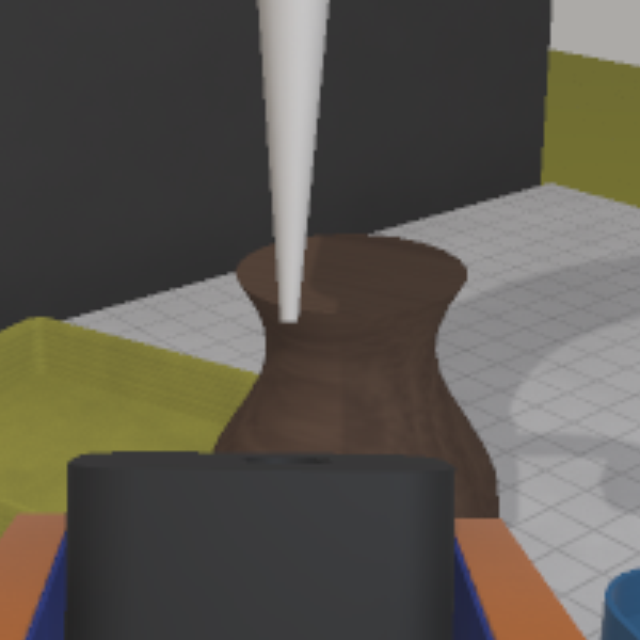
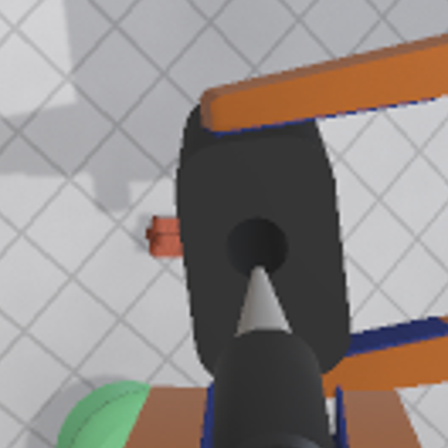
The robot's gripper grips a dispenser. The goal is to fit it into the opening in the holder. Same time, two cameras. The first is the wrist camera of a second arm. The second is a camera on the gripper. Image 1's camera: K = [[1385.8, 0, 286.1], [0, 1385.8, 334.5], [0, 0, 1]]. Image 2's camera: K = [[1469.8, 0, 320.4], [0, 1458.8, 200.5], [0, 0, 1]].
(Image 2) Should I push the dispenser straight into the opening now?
Yes. It's lined up and straight, so push it straight in.
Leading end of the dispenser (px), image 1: [289, 321]
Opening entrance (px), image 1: [286, 460]
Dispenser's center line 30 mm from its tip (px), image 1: [292, 71]
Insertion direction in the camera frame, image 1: [-0.01, 1.00, -0.02]
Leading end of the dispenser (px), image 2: [258, 273]
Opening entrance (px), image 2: [256, 247]
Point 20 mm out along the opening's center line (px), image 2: [259, 279]
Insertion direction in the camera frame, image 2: [-0.06, -0.22, 0.97]
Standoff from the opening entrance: 16.5 mm
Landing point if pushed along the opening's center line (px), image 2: [256, 247]
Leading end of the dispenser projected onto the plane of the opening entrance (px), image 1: [287, 460]
